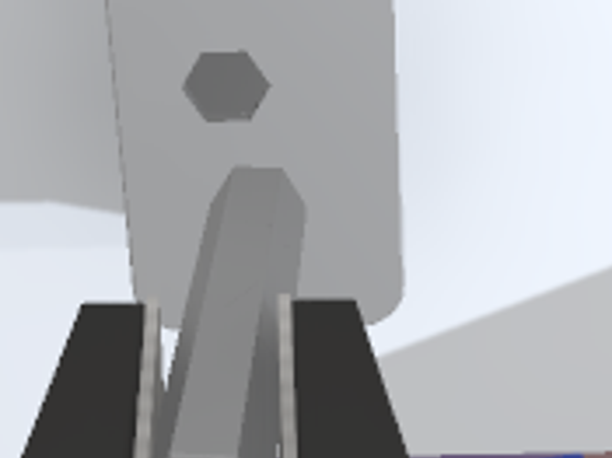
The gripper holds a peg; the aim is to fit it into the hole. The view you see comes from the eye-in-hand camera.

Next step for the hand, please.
Swing the peg's rear end 3° right and 6° away from the camera, pivoting on its tip. Turn it 2° counterclockwise, as seen from its rear end. Move the peg 4.7 mm left and 3.0 mm toward the camera. Then guide it straight in.

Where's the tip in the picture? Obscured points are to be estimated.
(258, 204)

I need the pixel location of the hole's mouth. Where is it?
(225, 87)

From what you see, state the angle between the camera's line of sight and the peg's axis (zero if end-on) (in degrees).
27

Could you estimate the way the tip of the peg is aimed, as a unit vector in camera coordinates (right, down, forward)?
[0.09, -0.25, 0.96]

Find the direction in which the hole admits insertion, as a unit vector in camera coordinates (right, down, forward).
[0.04, -0.35, 0.94]

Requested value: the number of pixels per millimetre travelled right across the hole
8.5

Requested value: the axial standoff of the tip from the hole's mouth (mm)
20.2

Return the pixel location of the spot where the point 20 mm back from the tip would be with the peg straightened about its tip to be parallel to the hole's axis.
(252, 317)

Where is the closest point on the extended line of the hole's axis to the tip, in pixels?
(216, 177)

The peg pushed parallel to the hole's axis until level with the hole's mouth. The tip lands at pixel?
(263, 112)
